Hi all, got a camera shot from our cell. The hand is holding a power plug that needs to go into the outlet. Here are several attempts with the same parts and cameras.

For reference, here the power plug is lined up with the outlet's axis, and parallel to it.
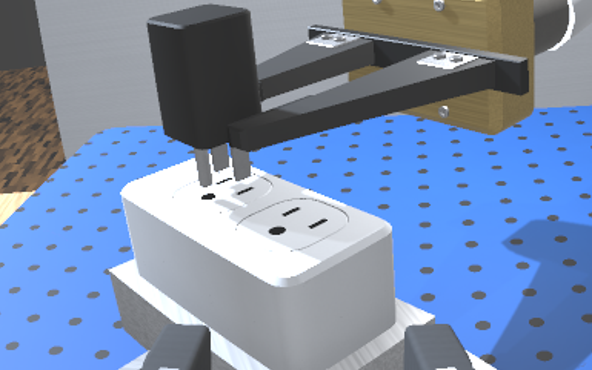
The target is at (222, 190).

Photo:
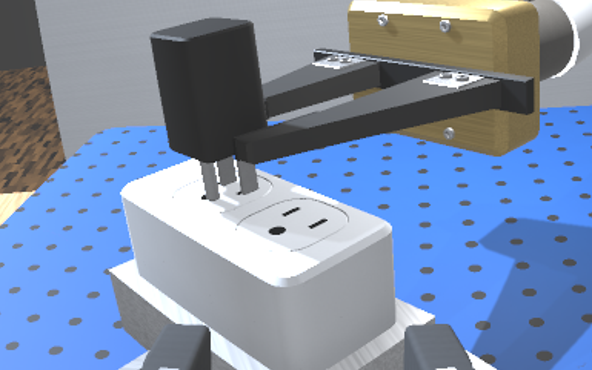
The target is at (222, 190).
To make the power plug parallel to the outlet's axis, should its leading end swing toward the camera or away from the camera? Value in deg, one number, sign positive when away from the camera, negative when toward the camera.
+2
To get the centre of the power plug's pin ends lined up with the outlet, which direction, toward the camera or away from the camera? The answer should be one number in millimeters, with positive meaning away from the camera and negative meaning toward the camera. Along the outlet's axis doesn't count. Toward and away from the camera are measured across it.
+3
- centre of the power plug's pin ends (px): (227, 192)
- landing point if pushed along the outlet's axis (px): (227, 194)
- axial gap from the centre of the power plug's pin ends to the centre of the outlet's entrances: 0 mm

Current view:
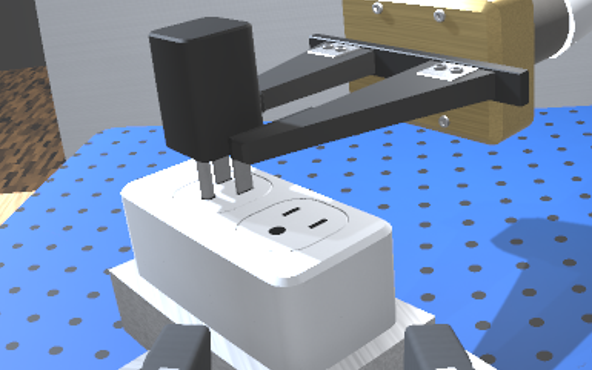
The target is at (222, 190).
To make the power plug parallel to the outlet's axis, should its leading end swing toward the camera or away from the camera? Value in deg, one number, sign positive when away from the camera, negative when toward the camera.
0
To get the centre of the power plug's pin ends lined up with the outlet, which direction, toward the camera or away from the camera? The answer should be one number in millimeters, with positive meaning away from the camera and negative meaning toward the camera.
0
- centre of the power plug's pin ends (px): (222, 190)
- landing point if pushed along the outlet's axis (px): (222, 190)
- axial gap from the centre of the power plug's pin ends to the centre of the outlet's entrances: 0 mm

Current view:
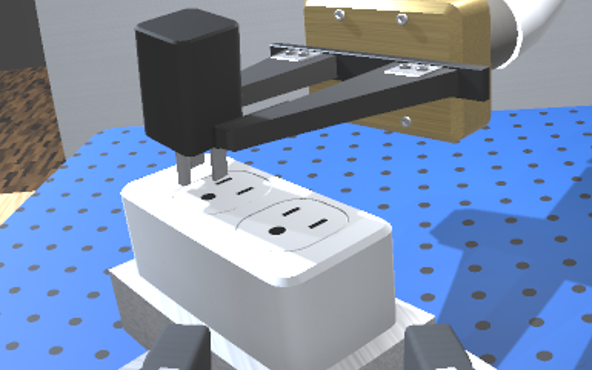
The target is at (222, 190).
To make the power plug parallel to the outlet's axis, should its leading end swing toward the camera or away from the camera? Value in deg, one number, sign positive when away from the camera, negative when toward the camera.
-8
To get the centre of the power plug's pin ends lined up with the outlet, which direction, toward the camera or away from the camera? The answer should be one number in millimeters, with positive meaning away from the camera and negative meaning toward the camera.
-10
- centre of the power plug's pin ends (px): (197, 177)
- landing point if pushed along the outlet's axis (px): (198, 182)
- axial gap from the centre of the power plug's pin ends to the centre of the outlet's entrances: 2 mm

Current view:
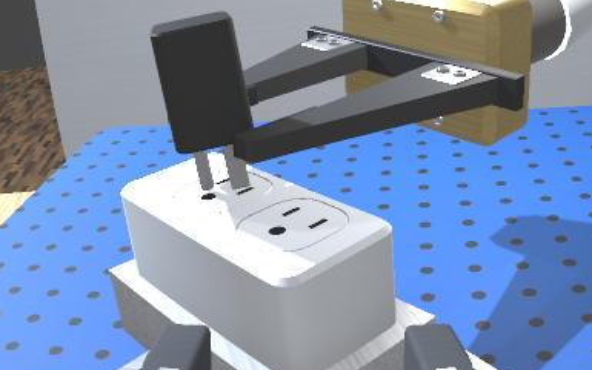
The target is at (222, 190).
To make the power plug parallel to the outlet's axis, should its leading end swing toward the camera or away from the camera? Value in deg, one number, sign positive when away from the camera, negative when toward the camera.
+4
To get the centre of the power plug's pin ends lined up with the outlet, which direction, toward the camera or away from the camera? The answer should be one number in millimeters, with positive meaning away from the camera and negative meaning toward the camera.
-1
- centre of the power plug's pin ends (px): (224, 184)
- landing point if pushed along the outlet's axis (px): (225, 188)
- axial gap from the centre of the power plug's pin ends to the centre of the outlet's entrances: 2 mm

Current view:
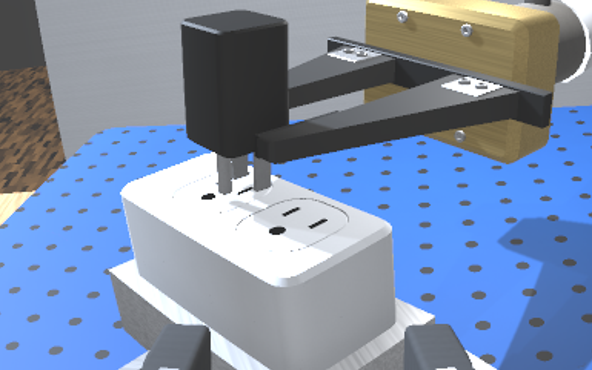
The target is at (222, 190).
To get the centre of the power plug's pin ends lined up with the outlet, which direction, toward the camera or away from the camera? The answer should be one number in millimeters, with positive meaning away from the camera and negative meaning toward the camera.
+4
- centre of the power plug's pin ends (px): (239, 187)
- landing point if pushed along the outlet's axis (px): (240, 193)
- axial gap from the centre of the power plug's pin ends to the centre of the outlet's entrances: 2 mm

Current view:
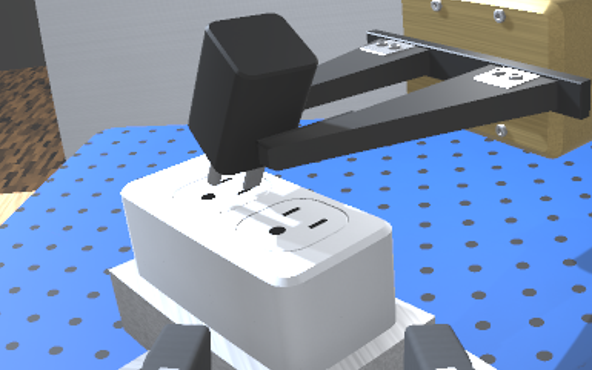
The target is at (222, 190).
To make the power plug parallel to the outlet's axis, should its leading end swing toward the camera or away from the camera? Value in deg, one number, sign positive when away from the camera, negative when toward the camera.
-26
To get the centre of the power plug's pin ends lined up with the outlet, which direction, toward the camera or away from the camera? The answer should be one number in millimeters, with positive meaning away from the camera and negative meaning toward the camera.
+4
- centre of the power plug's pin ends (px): (228, 177)
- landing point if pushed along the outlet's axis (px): (231, 194)
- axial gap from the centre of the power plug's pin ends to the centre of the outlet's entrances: 6 mm

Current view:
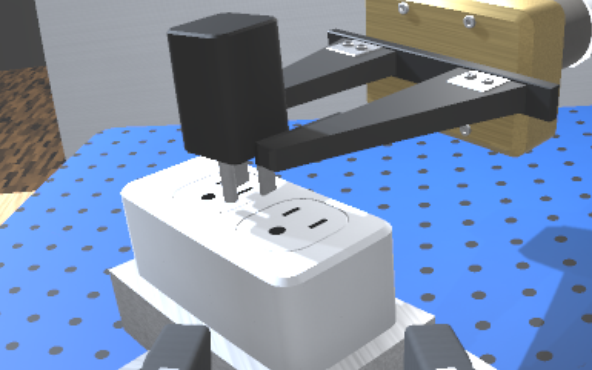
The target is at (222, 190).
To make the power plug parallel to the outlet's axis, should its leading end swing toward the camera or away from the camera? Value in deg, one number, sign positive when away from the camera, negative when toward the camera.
0
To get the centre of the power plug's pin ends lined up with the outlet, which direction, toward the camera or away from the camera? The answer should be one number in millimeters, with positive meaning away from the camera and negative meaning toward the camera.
+11
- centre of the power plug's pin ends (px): (244, 194)
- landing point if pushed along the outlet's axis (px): (245, 202)
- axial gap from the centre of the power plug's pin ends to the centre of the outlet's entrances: 3 mm
